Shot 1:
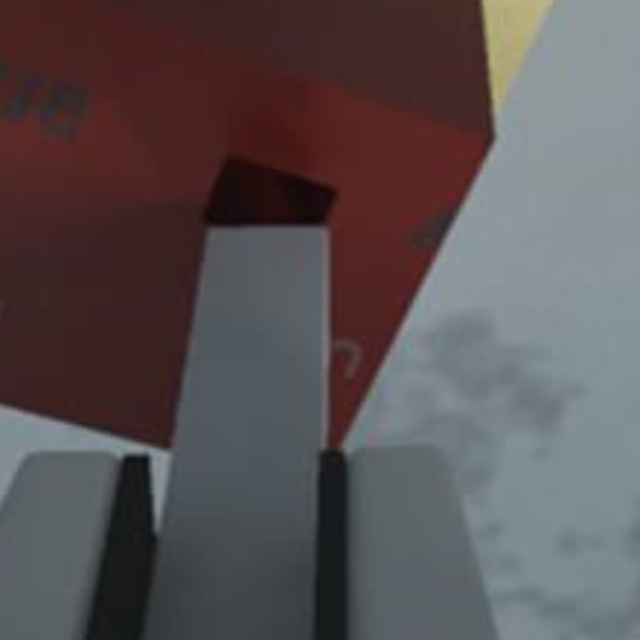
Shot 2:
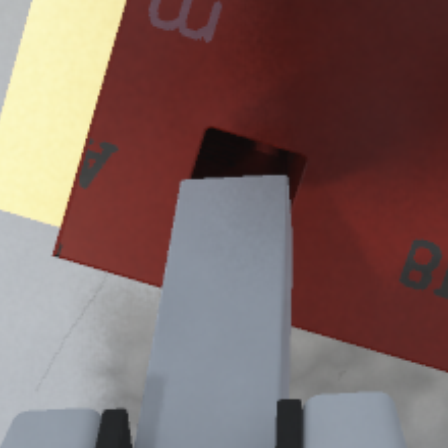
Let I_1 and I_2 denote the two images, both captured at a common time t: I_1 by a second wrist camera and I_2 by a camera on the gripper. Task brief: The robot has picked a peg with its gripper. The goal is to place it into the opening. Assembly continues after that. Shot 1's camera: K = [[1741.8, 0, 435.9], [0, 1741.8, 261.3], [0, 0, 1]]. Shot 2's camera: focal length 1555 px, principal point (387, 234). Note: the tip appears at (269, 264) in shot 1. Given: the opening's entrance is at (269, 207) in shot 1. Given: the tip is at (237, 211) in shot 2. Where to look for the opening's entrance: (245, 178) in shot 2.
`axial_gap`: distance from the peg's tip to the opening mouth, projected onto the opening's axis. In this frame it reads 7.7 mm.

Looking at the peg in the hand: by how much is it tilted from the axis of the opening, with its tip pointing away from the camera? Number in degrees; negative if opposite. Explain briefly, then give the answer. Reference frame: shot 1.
Tip at (269, 264)
30 mm back along its center line: (247, 514)
If it were straight, that would be at (240, 586)
The difference has a component of 65.7 px nearer to the camera
At about 12.85 px/mm, that's 65.7 / 12.85 = 5.1 mm
Its tail end leans asin(5.1 / 30) = 10° that way, so its tip points further from the camera
So: +10
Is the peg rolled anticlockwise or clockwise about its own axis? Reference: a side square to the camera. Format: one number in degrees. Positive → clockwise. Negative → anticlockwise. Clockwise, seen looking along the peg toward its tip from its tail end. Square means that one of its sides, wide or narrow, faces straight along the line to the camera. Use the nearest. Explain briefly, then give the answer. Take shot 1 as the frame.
Across its tip, its midline runs from (210, 265) to (328, 264)
Square to the camera, that would run from (210, 259) to (328, 270)
So it's rolled about 6° anticlockwise
So: -6
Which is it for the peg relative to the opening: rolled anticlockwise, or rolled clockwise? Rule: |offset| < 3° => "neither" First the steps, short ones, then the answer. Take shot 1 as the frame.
Across its tip, its midline runs from (210, 265) to (328, 264)
Matched to the opening, that would run from (213, 246) to (325, 283)
So it's rolled about 21° anticlockwise
So: anticlockwise
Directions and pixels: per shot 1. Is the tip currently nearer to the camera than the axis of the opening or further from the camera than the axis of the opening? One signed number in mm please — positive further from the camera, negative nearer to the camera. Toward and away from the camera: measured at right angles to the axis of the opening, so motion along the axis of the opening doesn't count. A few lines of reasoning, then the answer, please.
Shot 1: tip at (269, 264), opening at (269, 207)
Shot 2: tip at (237, 211), opening at (245, 178)
Let g be the gap along the axis, d the offset away from shot 1's camera, and s the offset to the right in shot 1
s ≈ 0.4 mm
In shot 1 it looks 4.0 mm out along the axis: 0.57 g + 0.82 d = 4.0
In shot 2 it looks 2.6 mm out along the axis: 0.26 g - 0.96 d + 0.06 s = 2.6
Solving: g = 7.8 mm, d = -0.6 mm
So: -0.6
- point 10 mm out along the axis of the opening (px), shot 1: (261, 290)
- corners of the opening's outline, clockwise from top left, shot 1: (226, 154), (339, 190), (309, 257), (199, 223)
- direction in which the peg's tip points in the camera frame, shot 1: [-0.04, -0.45, 0.89]
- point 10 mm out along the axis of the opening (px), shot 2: (242, 212)
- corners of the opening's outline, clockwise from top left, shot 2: (206, 126), (307, 157), (284, 230), (184, 199)
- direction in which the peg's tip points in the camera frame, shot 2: [-0.04, -0.45, 0.89]
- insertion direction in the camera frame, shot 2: [-0.06, -0.29, 0.96]
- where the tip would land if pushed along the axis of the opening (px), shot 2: (240, 185)
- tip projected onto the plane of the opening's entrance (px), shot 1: (275, 201)
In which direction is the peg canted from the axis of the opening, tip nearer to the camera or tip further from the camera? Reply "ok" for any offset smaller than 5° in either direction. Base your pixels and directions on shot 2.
nearer
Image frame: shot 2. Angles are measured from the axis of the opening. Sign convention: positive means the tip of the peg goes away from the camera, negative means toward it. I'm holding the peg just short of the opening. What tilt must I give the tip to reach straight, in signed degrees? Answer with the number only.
10
